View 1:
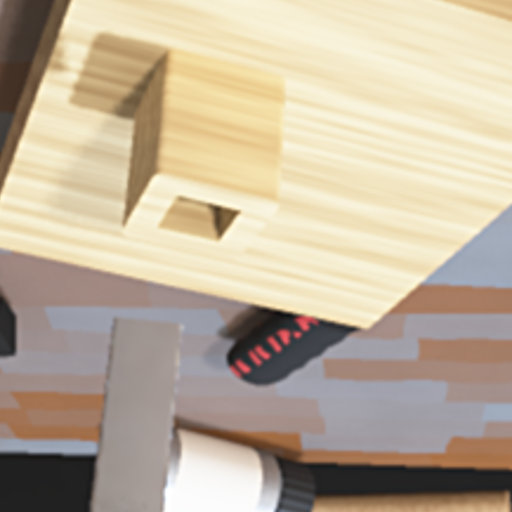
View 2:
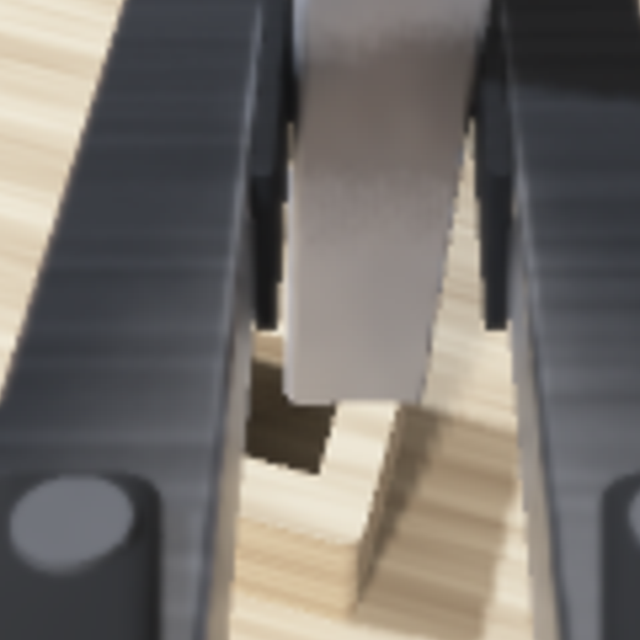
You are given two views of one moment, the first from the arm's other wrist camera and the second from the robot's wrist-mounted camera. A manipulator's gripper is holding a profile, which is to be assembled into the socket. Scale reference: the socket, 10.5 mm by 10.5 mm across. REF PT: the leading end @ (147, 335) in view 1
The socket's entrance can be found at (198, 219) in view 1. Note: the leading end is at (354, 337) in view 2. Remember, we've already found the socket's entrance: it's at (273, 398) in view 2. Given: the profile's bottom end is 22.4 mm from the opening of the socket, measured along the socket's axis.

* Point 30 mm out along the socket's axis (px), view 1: (183, 395)
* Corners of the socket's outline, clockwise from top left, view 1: (176, 195), (241, 210), (218, 242), (156, 227)
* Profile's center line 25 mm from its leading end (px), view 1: (129, 496)
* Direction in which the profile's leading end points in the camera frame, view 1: [0.10, -0.92, 0.37]
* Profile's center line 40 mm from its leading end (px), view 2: (377, 83)
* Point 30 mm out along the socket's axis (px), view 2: (271, 251)
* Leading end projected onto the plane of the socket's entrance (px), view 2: (347, 439)
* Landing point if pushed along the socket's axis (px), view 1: (160, 204)
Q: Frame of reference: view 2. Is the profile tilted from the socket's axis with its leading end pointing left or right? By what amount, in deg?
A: Left, 1 degree
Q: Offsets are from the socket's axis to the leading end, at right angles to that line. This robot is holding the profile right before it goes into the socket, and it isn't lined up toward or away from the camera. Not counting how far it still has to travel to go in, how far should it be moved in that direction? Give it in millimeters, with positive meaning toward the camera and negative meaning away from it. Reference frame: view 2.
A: -3 mm
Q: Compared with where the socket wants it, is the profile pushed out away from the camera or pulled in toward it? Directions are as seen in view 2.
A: Pulled in
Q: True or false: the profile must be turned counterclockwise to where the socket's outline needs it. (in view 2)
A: False
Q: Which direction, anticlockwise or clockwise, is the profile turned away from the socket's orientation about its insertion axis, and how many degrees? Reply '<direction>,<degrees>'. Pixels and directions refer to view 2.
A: anticlockwise,16
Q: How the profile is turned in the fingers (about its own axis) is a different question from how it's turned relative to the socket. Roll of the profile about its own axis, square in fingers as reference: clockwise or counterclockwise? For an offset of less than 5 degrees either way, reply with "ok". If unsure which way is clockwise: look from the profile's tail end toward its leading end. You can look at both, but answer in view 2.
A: ok
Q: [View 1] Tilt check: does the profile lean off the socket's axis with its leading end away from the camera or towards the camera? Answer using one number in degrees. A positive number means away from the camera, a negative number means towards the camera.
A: 0
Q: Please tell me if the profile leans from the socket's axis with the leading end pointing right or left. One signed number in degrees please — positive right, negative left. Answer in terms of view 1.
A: 1
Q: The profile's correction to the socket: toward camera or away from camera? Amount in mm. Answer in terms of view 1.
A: Away from camera, 3 mm.
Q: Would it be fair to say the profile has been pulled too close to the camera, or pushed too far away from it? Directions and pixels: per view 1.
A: pulled
